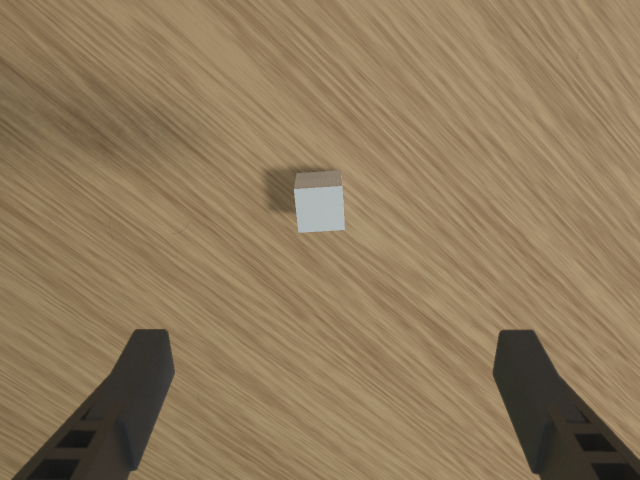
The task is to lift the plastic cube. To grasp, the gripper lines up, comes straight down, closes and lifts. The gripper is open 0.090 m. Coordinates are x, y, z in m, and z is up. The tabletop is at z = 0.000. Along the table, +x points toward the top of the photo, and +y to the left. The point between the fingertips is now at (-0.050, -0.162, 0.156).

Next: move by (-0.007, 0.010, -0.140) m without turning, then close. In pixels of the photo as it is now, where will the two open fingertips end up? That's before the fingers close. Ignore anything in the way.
(227, 192) and (400, 191)

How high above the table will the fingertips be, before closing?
0.015 m

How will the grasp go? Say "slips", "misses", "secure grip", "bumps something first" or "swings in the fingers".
secure grip
